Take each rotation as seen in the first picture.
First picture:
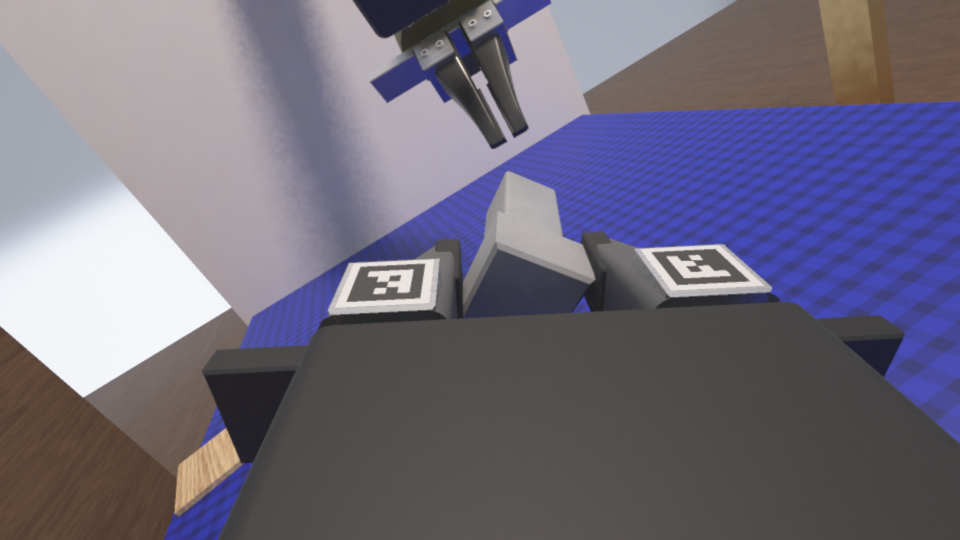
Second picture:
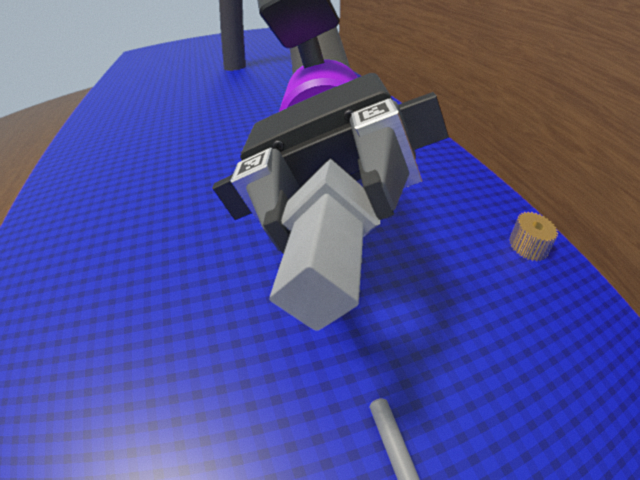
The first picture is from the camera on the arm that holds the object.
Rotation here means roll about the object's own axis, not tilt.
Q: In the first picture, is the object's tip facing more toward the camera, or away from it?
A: Away
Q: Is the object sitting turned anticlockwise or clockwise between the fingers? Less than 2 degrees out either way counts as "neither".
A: Clockwise
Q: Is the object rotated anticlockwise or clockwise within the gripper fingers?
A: Clockwise
